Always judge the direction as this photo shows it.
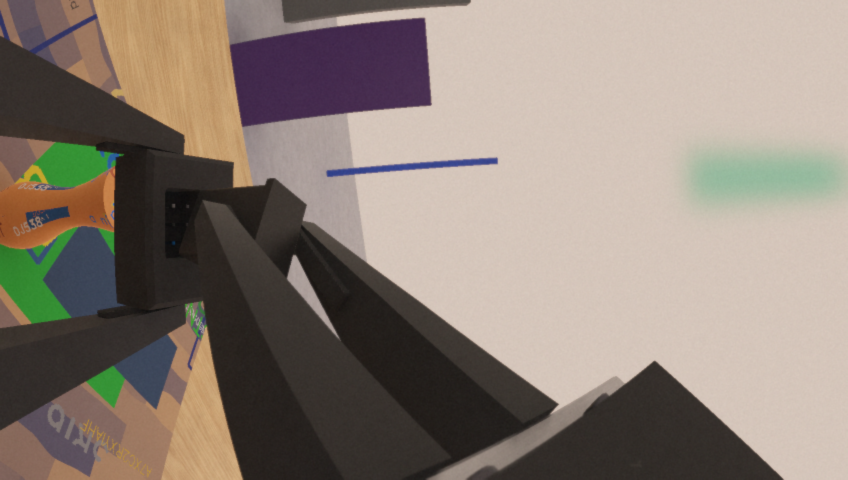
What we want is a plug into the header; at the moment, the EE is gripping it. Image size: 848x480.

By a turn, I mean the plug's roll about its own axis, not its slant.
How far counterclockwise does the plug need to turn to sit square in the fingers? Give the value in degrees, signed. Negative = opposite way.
+15

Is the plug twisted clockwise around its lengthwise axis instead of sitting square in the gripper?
yes
